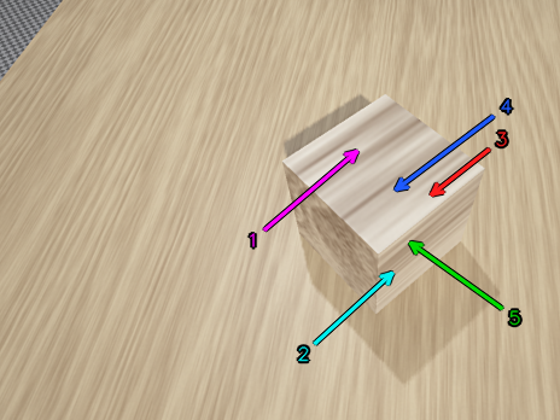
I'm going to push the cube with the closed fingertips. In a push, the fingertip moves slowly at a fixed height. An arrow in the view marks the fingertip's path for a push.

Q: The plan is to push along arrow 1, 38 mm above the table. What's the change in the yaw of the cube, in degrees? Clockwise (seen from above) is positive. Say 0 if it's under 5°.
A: 40
